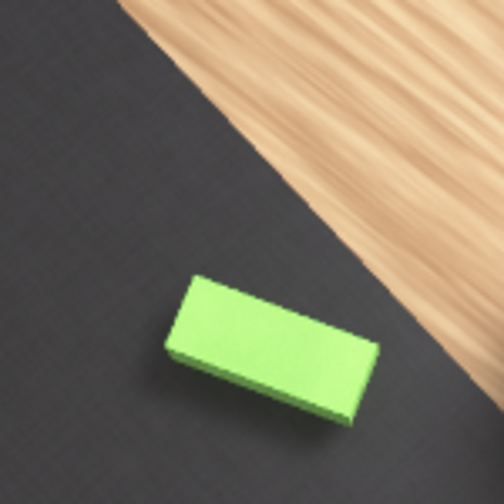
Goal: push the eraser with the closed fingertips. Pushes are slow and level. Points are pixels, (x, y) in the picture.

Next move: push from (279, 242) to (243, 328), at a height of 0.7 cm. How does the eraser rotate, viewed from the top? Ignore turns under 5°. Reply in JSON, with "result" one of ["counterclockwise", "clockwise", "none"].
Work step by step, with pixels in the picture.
In the picture, it goes mostly down.
The center of mass is at (273, 351).
The push's line passes left of the center of mass.
Pushing down, left of the center of mass, turns it counterclockwise.
Answer: {"result": "counterclockwise"}
